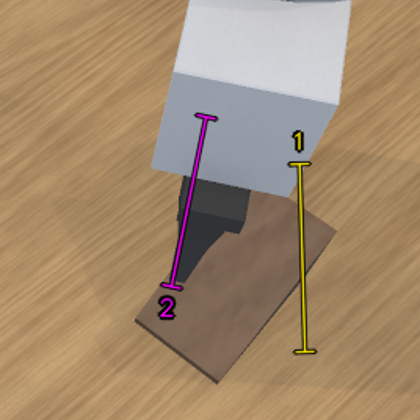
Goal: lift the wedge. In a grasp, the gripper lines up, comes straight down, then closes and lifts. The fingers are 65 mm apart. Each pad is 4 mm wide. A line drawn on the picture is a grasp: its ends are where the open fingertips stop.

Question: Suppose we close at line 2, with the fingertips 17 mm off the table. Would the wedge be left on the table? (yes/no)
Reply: yes
